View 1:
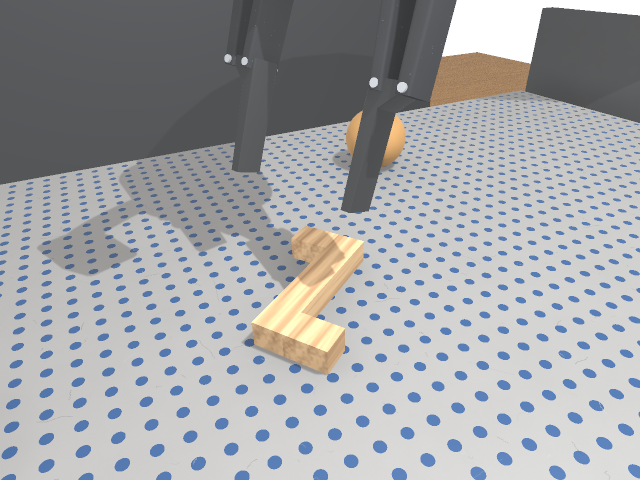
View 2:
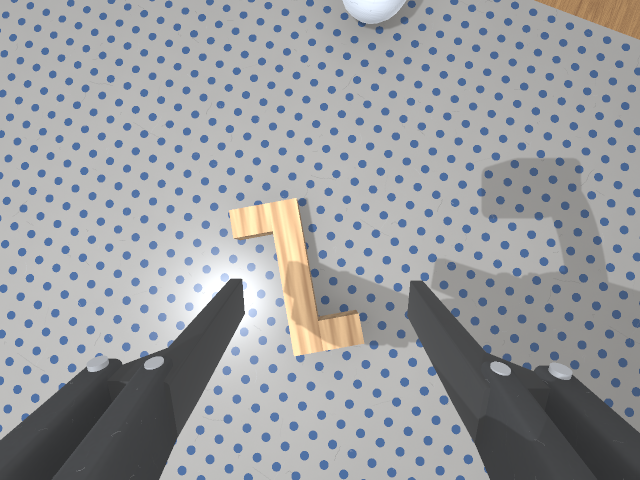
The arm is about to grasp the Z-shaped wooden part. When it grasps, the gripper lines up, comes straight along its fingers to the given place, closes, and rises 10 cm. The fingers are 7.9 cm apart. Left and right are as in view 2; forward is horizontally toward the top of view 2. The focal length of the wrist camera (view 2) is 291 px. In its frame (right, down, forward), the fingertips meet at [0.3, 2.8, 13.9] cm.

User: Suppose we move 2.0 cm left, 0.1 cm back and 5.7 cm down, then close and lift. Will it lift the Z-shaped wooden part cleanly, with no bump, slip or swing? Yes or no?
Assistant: Yes

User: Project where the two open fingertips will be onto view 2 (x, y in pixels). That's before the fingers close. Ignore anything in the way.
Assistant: [237, 288] and [354, 289]

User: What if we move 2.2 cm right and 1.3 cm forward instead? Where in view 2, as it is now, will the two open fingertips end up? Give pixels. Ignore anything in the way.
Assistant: [289, 270] and [454, 272]

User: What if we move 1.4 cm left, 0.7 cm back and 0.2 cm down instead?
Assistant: [216, 311] and [379, 313]

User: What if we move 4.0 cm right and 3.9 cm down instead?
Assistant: [325, 289] and [455, 291]
